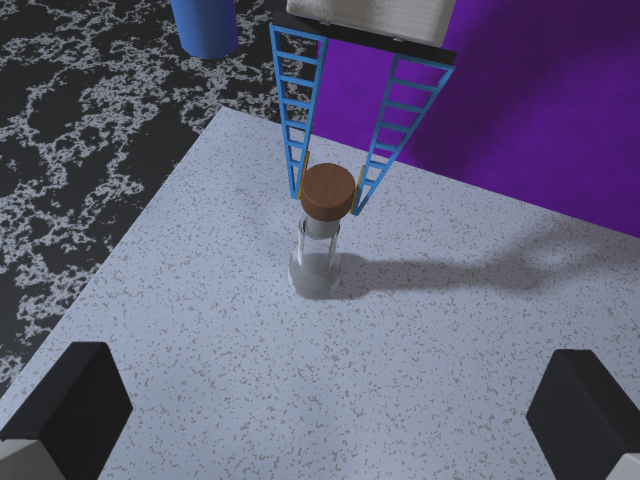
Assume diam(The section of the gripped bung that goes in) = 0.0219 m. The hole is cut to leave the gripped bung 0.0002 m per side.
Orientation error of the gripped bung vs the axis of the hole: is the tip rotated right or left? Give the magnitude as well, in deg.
0 deg
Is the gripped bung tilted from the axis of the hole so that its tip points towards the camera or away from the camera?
Away
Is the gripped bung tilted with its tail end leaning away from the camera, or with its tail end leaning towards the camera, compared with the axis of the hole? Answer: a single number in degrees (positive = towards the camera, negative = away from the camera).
2
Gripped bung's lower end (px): (323, 225)
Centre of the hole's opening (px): (319, 225)
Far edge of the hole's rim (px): (321, 212)
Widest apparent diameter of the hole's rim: 33 px
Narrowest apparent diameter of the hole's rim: 28 px
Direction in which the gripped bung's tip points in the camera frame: [-0.05, 0.46, 0.88]
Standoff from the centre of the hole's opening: 0.6 mm
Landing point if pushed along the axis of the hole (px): (323, 225)
